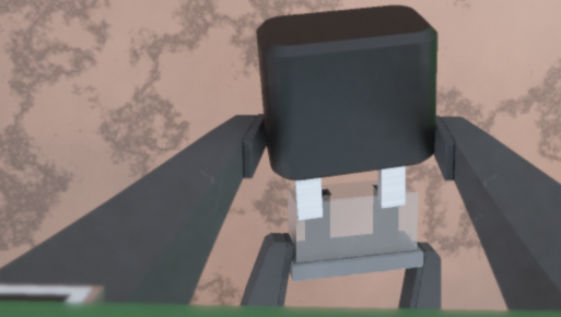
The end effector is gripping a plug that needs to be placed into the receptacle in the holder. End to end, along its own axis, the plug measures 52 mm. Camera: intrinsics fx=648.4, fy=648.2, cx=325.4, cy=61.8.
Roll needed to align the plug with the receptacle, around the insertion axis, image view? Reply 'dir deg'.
ccw 3

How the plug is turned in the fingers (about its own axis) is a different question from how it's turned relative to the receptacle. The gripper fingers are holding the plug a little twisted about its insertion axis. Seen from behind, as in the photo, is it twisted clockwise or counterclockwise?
Counterclockwise

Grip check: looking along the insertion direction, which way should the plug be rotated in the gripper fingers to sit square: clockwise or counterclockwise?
Clockwise

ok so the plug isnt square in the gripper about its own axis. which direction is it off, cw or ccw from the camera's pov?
ccw

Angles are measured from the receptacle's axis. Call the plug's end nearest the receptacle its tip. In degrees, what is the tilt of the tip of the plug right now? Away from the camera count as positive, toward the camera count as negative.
+13°

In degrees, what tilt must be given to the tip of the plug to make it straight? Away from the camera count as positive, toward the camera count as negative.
-13°

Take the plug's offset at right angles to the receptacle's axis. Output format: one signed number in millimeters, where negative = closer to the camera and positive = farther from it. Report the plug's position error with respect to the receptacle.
-30.2

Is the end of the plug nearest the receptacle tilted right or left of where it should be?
right

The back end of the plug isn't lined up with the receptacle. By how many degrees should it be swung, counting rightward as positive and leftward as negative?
+2°

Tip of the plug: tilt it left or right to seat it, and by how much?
Left by 2°
